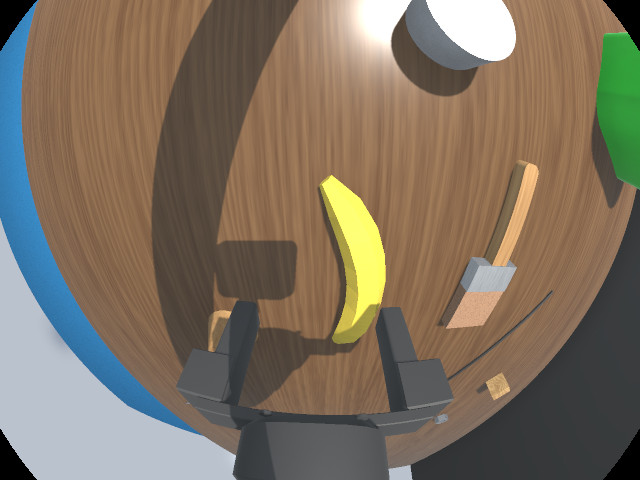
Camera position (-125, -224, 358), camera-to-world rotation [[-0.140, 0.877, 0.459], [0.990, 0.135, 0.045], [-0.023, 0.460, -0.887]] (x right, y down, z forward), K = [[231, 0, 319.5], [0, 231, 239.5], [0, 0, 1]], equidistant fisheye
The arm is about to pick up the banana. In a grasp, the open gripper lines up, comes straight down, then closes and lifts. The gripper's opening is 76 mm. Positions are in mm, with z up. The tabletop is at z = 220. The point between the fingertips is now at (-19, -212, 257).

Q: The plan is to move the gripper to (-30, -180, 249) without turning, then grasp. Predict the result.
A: The fingers miss it, and close on air.

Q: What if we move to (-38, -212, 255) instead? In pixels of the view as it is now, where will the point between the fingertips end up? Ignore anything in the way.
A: (322, 293)

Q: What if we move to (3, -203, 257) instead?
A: (326, 340)

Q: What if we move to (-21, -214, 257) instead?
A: (315, 315)

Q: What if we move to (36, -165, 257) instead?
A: (366, 366)

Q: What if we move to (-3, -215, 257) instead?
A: (311, 333)

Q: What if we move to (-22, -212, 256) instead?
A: (318, 313)

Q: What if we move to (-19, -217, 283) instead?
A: (307, 350)

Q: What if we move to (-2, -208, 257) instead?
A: (321, 334)
